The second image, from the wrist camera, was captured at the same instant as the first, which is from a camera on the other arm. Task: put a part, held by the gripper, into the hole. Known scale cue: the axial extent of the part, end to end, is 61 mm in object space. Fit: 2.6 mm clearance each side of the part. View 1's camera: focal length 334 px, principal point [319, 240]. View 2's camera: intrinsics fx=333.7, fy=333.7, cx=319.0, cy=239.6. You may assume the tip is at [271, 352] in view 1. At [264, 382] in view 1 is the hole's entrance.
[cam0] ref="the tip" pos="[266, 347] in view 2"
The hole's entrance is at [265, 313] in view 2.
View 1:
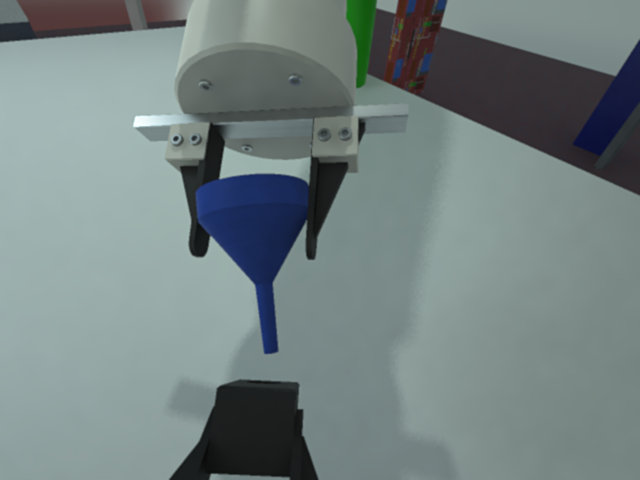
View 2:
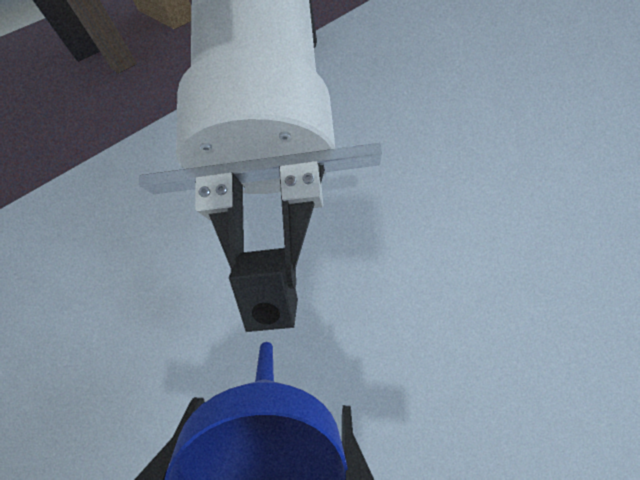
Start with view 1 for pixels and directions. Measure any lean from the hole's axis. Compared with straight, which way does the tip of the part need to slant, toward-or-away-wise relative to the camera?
Toward the camera
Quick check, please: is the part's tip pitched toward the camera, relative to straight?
No
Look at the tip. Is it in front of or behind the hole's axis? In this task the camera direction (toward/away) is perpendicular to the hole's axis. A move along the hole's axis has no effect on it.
Behind
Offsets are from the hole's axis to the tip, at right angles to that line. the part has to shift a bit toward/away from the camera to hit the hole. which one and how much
toward, 9.6 mm
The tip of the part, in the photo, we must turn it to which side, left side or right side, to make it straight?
left
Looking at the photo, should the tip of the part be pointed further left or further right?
It should be pointed further left.
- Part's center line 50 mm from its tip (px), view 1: [257, 219]
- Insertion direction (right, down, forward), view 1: [-0.05, 0.94, -0.33]
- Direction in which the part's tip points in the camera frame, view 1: [0.13, 0.99, -0.12]
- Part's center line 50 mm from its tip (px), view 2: [260, 450]
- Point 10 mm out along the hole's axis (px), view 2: [261, 330]
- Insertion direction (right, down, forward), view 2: [0.02, -0.46, 0.89]
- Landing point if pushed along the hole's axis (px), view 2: [269, 331]
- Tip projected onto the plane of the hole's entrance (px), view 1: [268, 380]
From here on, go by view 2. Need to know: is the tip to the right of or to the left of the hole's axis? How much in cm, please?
Right, 0.33 cm
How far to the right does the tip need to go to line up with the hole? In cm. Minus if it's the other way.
-0.33
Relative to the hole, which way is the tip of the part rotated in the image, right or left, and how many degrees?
Left, 5 degrees
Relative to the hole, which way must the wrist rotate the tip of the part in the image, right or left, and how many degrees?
Right, 5 degrees
